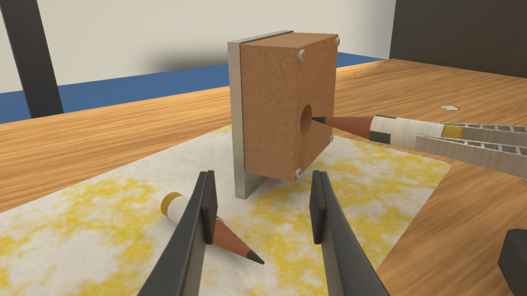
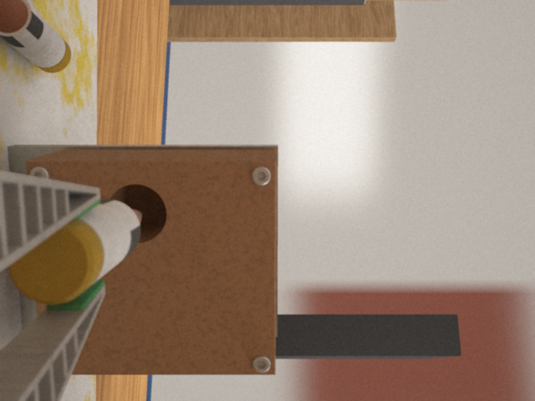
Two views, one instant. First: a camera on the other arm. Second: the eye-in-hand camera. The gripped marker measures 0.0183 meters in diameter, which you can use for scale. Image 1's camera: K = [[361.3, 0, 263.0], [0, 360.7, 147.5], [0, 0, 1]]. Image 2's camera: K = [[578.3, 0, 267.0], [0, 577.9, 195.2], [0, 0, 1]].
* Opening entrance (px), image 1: [306, 120]
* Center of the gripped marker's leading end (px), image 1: [312, 118]
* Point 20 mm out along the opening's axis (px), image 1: [333, 124]
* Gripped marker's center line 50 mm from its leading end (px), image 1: [383, 130]
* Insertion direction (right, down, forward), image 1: [-0.89, -0.17, 0.43]
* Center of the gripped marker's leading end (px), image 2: [140, 214]
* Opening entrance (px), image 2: [136, 213]
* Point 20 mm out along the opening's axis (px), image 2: [123, 226]
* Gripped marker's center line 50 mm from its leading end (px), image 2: [103, 233]
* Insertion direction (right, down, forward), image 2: [0.00, -0.18, 0.98]
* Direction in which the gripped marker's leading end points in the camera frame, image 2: [-0.01, -0.08, 1.00]
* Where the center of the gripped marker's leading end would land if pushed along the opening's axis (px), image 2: [142, 211]
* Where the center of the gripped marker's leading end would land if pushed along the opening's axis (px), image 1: [305, 117]
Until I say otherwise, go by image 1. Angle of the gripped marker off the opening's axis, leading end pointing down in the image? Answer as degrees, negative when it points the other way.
-1
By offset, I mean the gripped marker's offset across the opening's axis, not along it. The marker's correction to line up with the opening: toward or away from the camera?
Away
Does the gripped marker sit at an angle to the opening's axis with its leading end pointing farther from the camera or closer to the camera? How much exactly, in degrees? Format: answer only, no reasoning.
Farther, 6 degrees
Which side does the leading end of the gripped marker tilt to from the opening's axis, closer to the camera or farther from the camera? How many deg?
Farther, 6 degrees
